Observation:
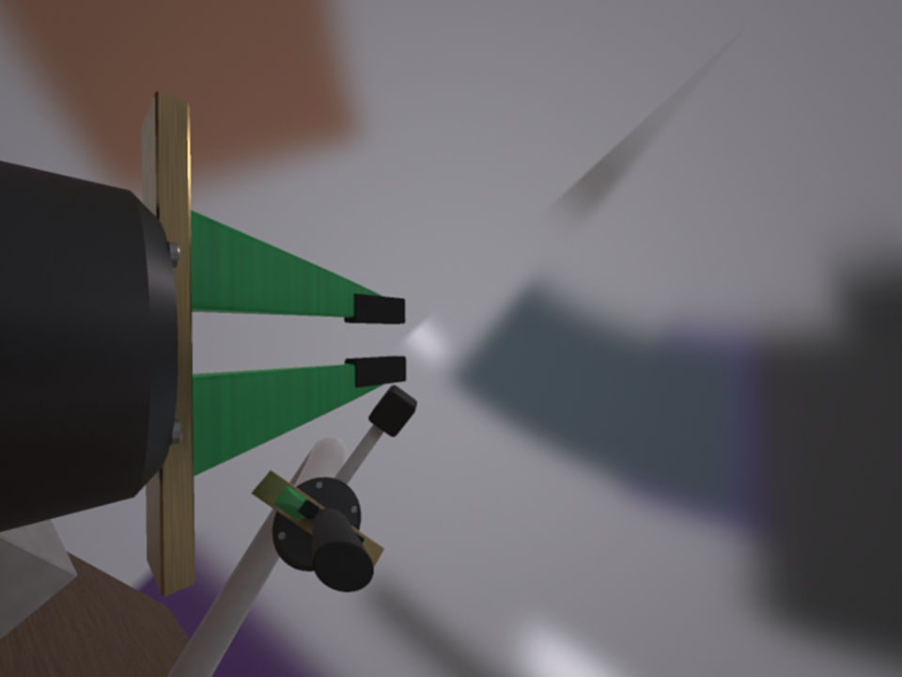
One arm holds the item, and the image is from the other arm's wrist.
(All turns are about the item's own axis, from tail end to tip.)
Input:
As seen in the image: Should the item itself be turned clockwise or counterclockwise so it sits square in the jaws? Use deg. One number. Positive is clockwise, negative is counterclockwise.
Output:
+9
